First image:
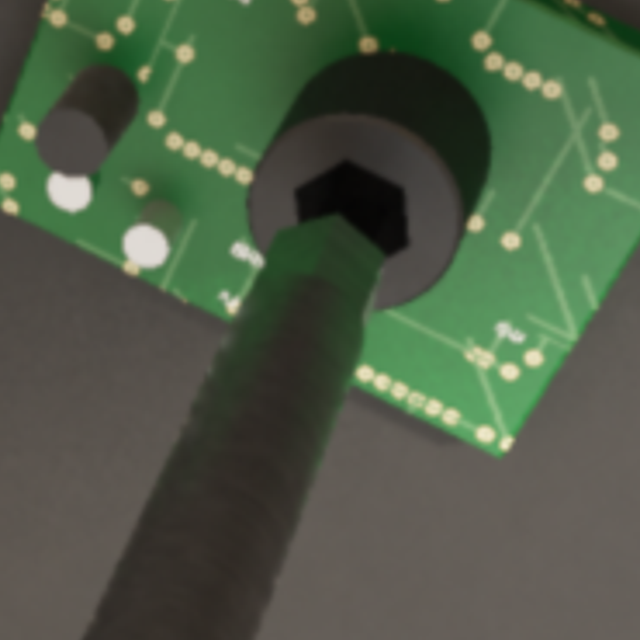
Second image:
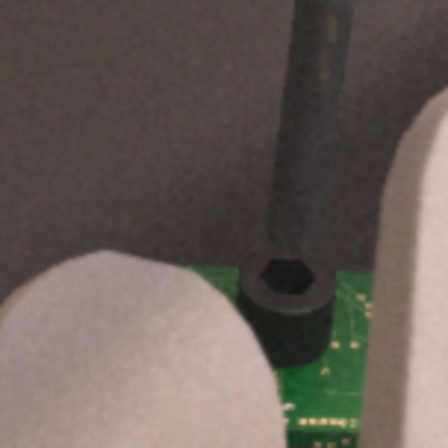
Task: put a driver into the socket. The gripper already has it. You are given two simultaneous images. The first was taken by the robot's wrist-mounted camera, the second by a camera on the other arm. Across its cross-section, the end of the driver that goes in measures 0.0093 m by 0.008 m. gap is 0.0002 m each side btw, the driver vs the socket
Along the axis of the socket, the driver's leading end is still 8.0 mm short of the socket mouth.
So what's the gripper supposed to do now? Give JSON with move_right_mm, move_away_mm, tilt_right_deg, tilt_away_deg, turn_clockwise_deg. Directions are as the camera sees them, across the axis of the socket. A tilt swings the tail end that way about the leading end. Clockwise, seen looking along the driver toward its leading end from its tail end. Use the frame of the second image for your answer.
{"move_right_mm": 0.1, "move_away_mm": 0.0, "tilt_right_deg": -2, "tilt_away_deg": -2, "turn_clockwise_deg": -17}
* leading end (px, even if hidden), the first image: (326, 266)
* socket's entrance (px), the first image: (351, 218)
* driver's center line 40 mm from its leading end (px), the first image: (198, 571)
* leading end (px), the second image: (291, 238)
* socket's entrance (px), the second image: (288, 276)
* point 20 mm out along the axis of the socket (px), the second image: (298, 180)
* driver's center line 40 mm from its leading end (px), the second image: (321, 30)
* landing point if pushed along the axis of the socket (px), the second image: (287, 276)
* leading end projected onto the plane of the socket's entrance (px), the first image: (351, 217)
